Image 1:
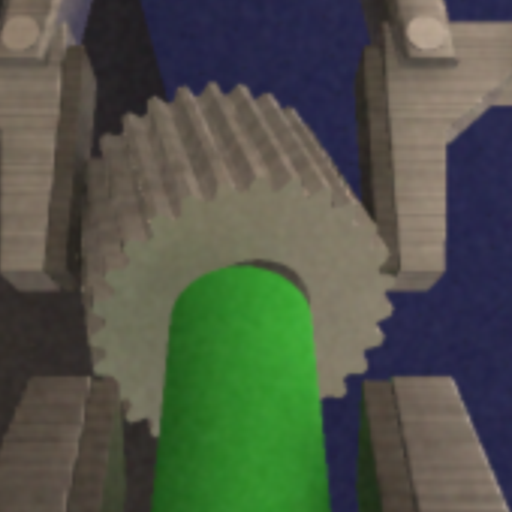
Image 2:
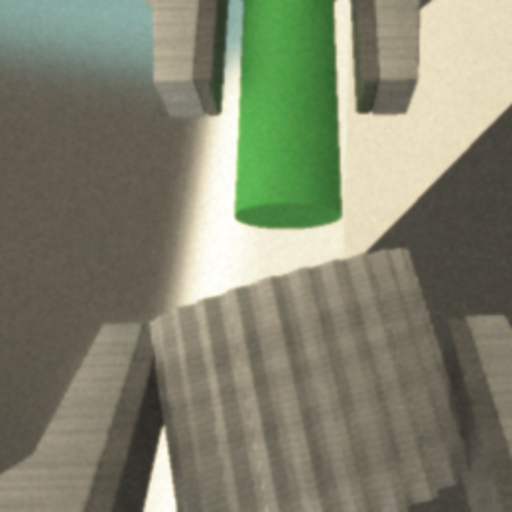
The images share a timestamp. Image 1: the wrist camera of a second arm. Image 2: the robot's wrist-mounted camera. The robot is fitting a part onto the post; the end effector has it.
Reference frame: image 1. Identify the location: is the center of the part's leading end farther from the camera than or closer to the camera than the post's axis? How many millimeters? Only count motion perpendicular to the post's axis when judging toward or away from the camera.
5.8 mm farther
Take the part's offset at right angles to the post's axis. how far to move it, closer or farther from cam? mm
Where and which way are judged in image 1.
closer, 5.8 mm
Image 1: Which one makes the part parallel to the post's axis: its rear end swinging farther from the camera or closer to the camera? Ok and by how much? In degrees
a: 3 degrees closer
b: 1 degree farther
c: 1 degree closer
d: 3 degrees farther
a
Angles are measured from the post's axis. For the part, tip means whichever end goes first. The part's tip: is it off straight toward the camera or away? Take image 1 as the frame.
Toward, by 3°.
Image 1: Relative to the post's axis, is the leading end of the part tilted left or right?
right
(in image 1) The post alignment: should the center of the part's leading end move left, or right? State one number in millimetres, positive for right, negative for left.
-0.7
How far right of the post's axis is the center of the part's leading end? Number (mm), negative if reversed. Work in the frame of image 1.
0.7
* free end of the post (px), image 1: [240, 325]
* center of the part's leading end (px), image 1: [247, 317]
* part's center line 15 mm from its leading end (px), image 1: [217, 238]
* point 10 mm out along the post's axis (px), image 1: [240, 258]
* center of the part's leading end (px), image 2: [283, 287]
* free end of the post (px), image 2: [288, 217]
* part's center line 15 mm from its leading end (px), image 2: [313, 418]
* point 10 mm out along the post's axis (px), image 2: [287, 302]
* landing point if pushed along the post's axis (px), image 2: [283, 227]
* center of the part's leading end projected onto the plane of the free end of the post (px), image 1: [248, 371]
